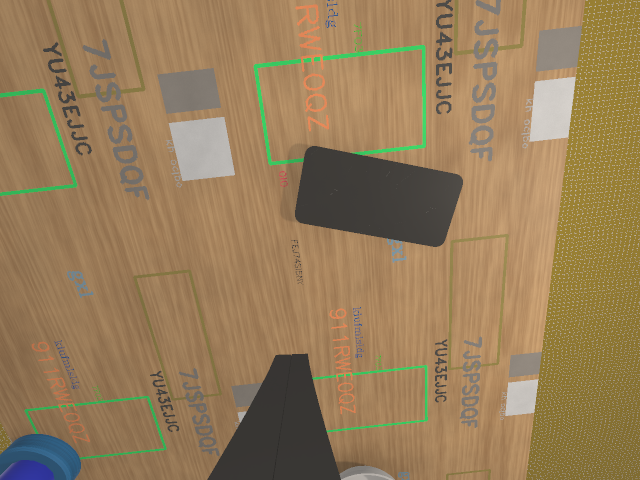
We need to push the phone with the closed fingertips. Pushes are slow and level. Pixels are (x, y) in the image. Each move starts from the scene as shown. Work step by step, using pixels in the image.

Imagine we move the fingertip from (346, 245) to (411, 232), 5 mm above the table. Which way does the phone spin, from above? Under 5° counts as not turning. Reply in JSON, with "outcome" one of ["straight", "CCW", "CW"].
Center of mass: (377, 198)
Looking along the push, its line passes 42 mm right of the center of mass.
Pushing on the right turns it counterclockwise.
Answer: {"outcome": "CCW"}

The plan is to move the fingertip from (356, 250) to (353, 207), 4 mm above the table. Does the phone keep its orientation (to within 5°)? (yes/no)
Center of mass: (377, 198)
Looking along the push, its line passes 24 mm left of the center of mass.
Pushing on the left turns it clockwise.
Answer: no
